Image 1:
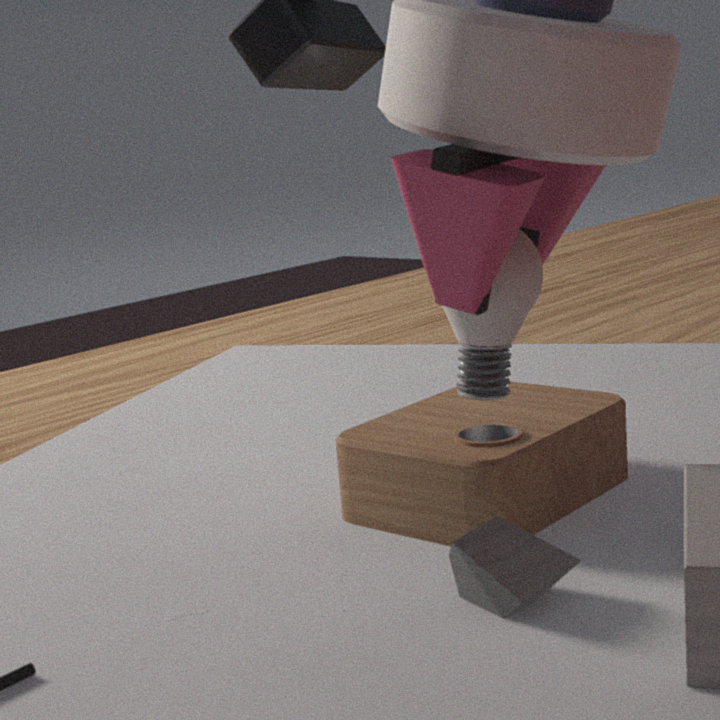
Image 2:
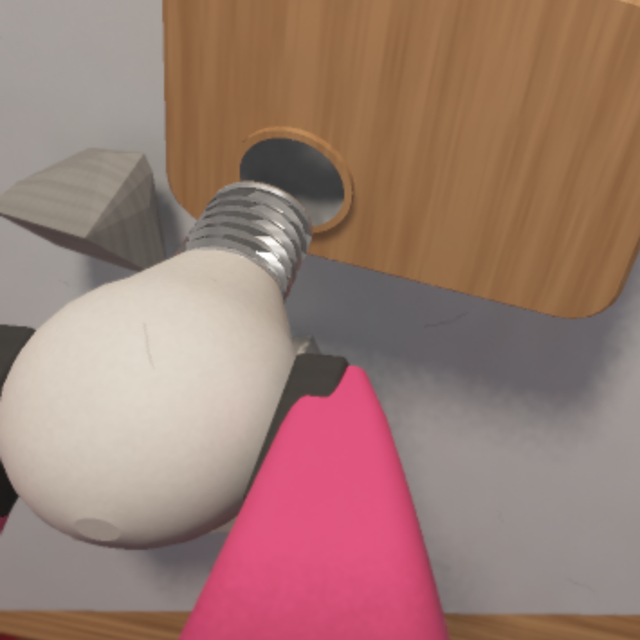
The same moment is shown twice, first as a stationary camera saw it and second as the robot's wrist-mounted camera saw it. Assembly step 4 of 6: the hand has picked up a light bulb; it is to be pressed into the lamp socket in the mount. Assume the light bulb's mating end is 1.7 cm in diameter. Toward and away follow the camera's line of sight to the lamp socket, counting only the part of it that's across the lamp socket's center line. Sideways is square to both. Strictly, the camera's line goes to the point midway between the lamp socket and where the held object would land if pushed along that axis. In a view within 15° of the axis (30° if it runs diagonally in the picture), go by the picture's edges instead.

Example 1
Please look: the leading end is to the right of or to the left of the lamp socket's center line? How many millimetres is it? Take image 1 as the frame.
left, 0.7 mm

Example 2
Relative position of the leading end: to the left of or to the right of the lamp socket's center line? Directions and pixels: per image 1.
left
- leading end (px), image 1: (483, 394)
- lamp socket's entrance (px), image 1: (487, 433)
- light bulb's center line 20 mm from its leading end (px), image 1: (485, 330)
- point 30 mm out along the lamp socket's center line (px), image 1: (482, 339)
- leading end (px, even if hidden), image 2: (262, 220)
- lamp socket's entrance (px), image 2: (292, 184)
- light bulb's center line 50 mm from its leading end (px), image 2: (113, 499)
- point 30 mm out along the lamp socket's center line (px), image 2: (217, 291)
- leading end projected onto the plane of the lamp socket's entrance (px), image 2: (290, 180)
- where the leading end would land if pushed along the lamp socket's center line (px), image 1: (485, 433)
